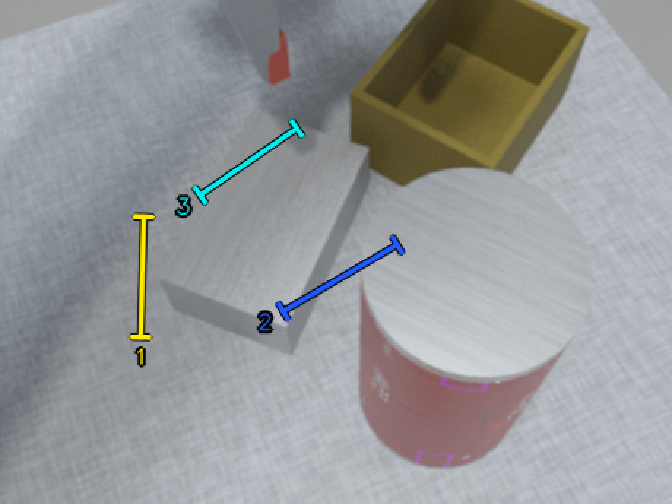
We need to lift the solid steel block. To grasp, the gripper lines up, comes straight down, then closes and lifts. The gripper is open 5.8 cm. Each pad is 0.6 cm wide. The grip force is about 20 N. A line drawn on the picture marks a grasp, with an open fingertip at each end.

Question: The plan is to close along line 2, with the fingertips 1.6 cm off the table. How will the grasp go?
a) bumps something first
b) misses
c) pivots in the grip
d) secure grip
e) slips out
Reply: a
